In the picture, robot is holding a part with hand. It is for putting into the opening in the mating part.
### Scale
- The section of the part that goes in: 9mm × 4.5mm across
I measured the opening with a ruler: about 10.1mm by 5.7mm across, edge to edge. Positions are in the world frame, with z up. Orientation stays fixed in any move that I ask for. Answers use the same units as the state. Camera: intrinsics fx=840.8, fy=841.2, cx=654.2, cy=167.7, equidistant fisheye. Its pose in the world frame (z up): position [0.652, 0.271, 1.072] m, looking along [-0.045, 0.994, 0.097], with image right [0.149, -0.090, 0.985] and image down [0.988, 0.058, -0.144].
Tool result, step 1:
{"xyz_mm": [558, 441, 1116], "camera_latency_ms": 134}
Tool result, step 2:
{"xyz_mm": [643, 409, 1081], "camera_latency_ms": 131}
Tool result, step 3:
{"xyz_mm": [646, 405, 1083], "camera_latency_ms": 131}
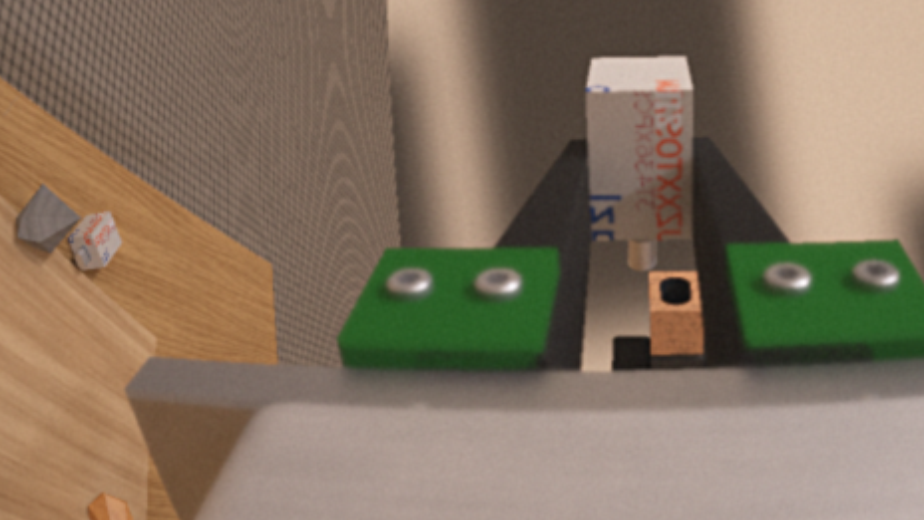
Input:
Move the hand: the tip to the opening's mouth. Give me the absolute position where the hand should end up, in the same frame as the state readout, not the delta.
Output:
[653, 415, 1089]
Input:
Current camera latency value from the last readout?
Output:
131 ms
